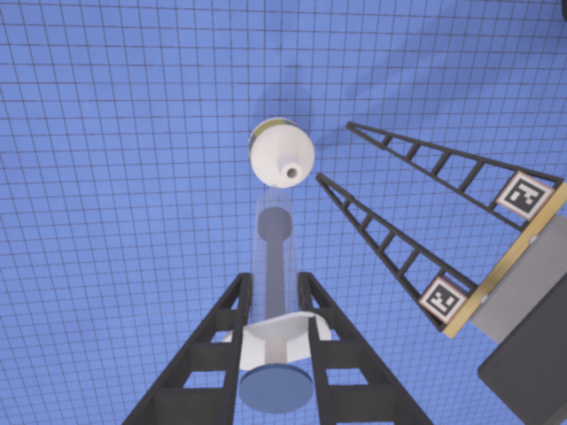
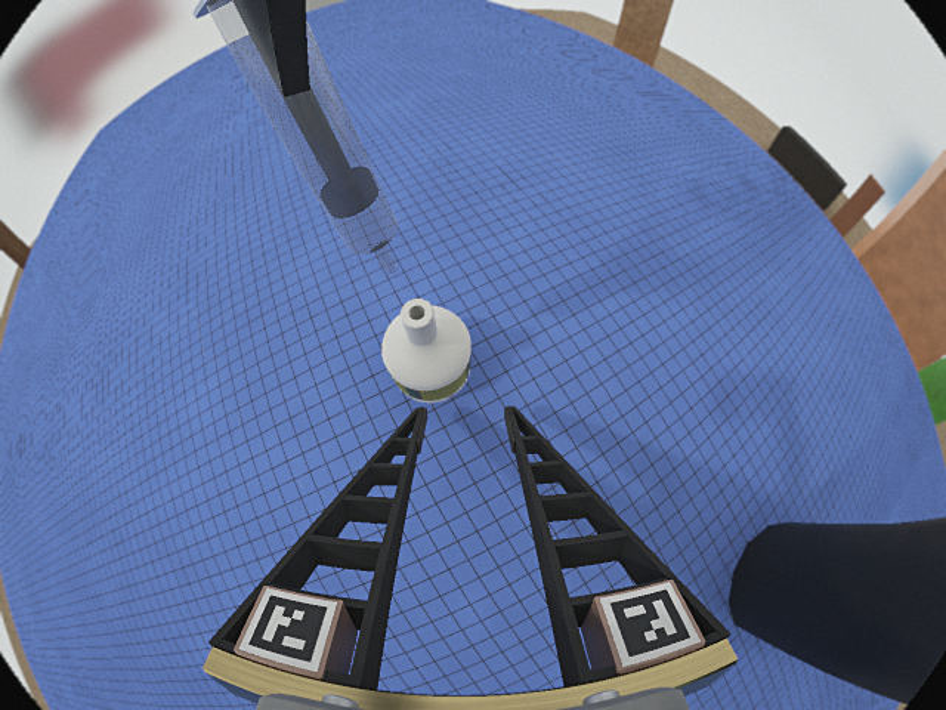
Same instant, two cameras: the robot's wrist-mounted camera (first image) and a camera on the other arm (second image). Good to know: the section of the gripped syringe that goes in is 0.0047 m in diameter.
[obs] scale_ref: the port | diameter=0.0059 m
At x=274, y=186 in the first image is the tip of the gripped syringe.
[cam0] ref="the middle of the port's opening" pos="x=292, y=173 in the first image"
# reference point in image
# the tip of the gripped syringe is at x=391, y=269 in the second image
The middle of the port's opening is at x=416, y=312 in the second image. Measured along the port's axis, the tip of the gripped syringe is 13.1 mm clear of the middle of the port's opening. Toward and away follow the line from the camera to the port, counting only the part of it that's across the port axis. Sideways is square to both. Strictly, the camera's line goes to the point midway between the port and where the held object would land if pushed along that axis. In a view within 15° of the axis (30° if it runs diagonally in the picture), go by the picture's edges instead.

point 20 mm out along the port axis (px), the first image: x=300, y=187
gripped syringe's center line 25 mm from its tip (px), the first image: x=274, y=214
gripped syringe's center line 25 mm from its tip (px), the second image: x=361, y=214
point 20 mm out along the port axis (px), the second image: x=408, y=279
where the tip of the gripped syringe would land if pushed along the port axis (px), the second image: x=398, y=291
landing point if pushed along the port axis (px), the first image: x=270, y=177
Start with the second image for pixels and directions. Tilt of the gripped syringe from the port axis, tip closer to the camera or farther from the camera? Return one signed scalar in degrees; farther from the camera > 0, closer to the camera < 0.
-7
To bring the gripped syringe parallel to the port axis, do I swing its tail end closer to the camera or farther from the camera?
closer
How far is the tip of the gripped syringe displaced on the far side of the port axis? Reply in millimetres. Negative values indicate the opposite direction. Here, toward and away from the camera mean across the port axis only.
11
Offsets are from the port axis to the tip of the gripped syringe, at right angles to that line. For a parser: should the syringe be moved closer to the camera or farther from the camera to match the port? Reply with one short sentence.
It should be moved closer to the camera.
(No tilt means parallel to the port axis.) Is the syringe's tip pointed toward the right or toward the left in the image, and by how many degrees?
Toward the right, 9°
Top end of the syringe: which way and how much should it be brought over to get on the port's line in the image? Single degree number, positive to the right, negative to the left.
9°
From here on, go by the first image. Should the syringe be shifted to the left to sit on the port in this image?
No
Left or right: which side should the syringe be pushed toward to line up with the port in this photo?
right
